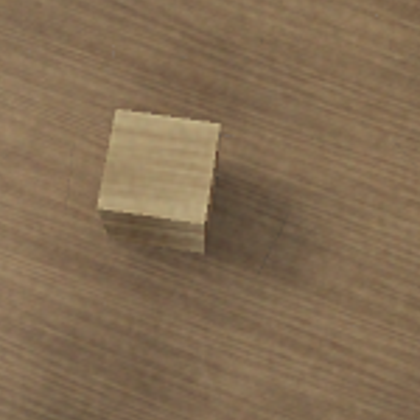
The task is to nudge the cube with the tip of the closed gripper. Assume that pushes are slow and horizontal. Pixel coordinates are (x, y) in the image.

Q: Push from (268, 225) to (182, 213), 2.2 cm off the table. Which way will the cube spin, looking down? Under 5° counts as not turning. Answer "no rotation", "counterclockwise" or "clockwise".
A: clockwise
